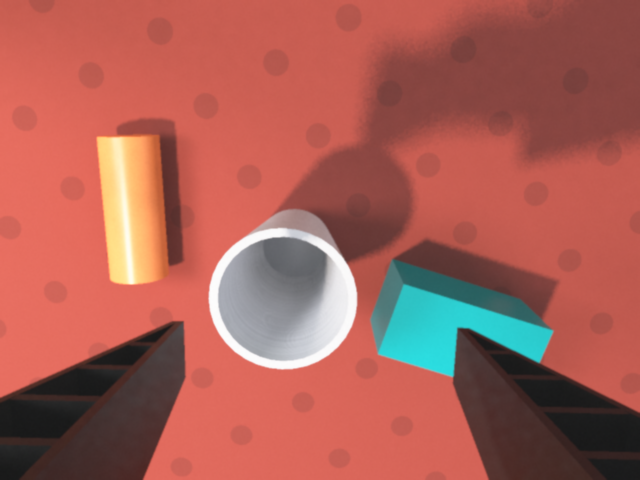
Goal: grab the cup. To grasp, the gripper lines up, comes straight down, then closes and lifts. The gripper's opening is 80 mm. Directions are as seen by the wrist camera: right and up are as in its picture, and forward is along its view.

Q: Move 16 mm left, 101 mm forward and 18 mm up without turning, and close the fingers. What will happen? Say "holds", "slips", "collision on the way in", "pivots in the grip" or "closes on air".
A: holds

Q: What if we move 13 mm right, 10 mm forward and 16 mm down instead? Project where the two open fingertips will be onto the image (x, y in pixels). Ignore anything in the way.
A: (233, 394) and (488, 400)

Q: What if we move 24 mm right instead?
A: (264, 349) and (534, 355)

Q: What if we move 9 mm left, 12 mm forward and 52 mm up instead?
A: (165, 176) and (417, 182)
